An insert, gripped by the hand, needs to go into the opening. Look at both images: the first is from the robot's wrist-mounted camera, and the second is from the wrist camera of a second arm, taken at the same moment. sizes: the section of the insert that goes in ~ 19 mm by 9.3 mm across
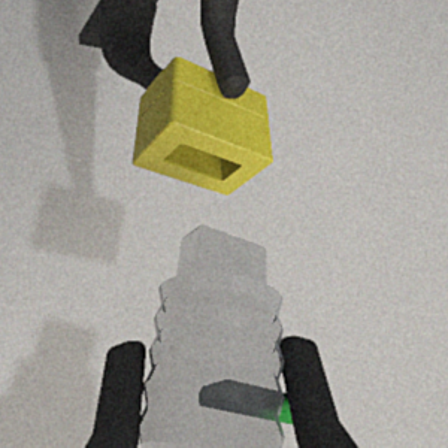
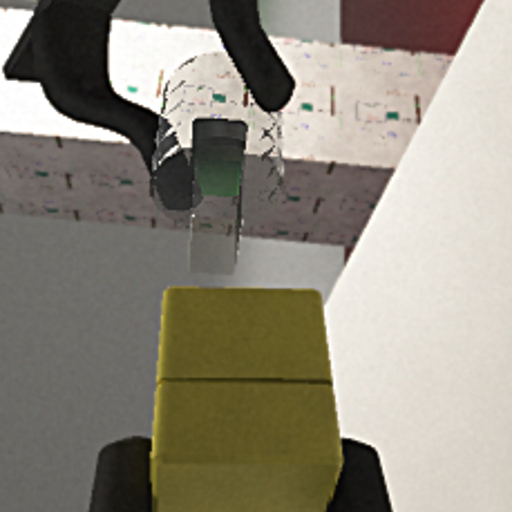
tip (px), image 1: [224, 242]
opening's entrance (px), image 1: [202, 163]
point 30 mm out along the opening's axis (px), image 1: [202, 273]
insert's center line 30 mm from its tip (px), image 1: [214, 386]
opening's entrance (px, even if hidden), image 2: [237, 349]
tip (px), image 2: [214, 246]
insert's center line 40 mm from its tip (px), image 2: [222, 95]
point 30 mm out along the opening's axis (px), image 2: [234, 203]
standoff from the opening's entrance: 22.9 mm
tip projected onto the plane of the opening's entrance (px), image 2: [213, 362]
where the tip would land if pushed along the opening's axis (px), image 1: [222, 161]

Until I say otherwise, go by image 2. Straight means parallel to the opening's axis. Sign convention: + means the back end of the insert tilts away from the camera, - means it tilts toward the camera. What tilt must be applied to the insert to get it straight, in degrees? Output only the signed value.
+4.8

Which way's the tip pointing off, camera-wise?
Away from the camera.

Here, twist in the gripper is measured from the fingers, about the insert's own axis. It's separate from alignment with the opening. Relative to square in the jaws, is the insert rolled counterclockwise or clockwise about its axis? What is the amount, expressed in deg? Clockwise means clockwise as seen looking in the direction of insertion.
clockwise, 28.6°

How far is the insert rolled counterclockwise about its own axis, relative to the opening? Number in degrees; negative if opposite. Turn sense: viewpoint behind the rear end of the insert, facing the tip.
1.6

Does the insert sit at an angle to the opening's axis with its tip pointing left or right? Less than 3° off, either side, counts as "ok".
ok

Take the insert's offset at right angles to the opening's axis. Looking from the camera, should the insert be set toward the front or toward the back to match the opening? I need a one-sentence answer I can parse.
It should be set toward the front.

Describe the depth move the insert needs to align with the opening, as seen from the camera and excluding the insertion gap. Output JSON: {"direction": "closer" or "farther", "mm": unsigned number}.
{"direction": "closer", "mm": 3.8}
